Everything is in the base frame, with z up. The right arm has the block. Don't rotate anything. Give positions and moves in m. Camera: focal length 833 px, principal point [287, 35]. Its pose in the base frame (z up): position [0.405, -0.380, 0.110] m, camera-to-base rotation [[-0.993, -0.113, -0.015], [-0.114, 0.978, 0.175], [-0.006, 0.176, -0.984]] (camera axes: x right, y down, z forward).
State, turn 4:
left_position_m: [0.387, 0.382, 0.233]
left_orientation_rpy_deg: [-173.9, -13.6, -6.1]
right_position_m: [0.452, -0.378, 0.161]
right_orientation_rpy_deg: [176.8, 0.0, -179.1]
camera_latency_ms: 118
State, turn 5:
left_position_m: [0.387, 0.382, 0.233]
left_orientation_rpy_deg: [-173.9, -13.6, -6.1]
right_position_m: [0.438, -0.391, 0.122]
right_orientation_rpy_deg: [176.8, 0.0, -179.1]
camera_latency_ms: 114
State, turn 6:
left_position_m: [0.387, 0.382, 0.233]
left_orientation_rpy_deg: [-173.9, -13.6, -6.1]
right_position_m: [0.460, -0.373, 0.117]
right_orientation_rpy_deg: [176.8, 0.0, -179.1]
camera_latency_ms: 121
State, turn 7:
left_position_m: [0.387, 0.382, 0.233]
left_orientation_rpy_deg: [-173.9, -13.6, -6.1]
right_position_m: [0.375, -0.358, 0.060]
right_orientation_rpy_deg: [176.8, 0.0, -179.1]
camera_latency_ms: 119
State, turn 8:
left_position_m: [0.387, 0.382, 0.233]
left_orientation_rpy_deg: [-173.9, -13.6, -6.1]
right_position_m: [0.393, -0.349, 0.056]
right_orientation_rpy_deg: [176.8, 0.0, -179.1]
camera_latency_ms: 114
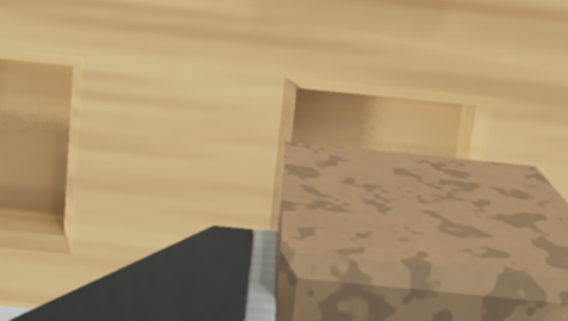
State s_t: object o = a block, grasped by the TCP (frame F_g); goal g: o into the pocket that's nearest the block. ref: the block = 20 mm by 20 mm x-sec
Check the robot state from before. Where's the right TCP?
[0.393, -0.349, 0.056]

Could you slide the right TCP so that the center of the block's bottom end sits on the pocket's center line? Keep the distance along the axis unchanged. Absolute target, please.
[0.391, -0.346, 0.056]

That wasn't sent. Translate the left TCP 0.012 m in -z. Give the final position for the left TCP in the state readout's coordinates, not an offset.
[0.387, 0.382, 0.221]

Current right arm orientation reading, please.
[176.8, 0.0, -179.1]
